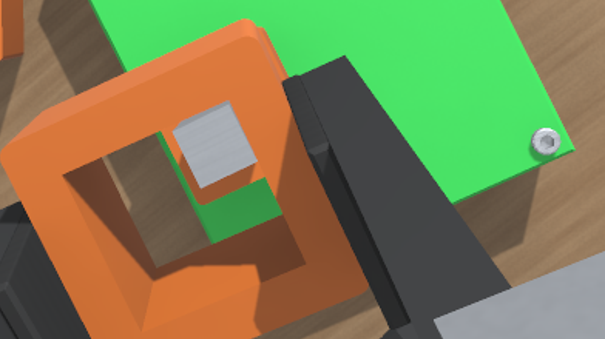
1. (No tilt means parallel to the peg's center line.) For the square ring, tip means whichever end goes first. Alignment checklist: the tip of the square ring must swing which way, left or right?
right

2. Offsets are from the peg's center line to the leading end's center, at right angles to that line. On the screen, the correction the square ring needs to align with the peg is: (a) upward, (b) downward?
(b) downward

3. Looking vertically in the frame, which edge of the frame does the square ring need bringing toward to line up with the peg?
The bottom edge

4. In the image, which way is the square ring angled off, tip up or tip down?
Tip up

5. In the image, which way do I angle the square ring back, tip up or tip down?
Tip down

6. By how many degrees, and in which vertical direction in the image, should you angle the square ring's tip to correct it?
4° down

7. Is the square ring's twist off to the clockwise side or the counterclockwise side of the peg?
clockwise

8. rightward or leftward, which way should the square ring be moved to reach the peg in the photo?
leftward

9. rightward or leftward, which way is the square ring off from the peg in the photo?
rightward
